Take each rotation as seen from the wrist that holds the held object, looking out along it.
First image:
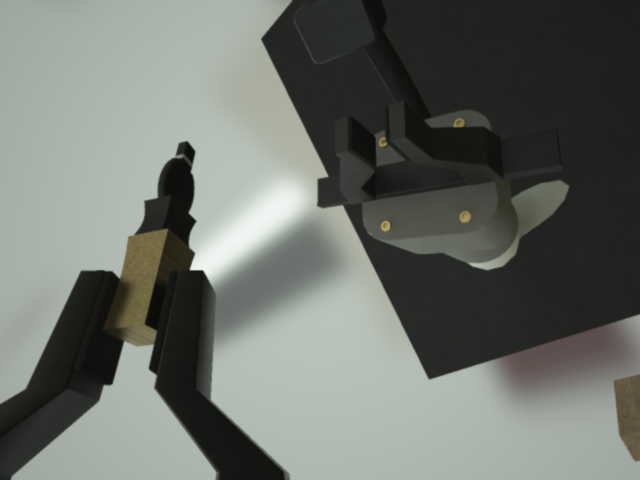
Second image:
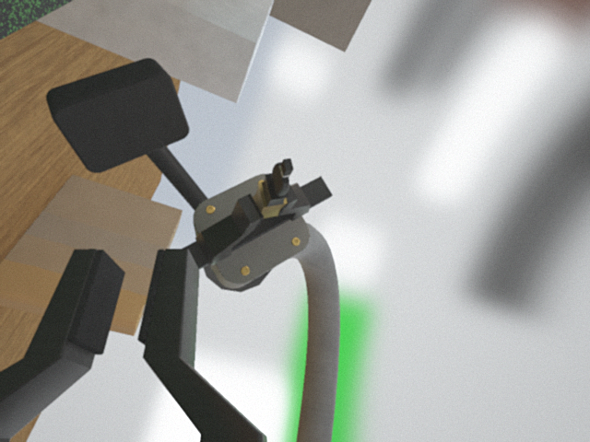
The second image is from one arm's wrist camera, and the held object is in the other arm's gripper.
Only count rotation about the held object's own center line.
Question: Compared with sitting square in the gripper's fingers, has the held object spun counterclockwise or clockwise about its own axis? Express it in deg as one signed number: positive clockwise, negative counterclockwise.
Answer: -17
